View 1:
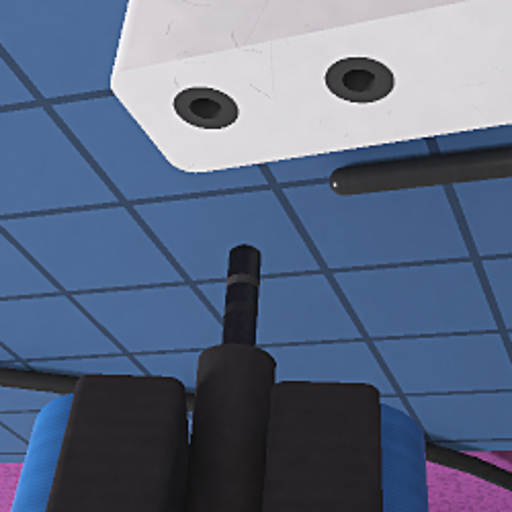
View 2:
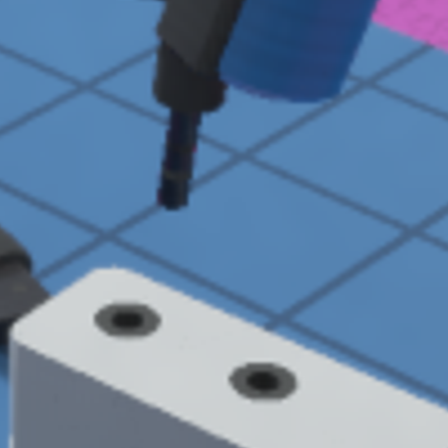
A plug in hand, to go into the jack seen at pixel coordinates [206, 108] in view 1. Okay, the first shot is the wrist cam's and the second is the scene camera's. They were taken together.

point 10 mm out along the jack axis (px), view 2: (130, 246)
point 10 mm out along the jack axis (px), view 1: (193, 178)
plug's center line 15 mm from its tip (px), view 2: (189, 87)
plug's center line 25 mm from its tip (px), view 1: (229, 461)
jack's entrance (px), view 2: (127, 320)
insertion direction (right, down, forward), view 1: [0.11, -0.88, 0.45]
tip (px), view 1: (245, 250)
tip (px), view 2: (171, 204)
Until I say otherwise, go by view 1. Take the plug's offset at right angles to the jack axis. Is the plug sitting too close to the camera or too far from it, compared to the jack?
Too close
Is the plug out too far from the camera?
No
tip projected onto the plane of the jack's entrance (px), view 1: (266, 109)
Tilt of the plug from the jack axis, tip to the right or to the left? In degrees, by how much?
left, 3.2 deg
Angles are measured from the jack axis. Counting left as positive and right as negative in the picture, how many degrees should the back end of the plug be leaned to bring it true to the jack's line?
3.2°
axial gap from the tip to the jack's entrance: 19.2 mm
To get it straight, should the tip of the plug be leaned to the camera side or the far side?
Lean it 4.3° to the camera side.
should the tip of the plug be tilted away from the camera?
no
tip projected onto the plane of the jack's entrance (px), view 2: (164, 349)
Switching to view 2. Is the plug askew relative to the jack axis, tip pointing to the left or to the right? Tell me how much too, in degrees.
left, 5.2 deg
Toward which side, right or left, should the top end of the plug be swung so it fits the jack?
left
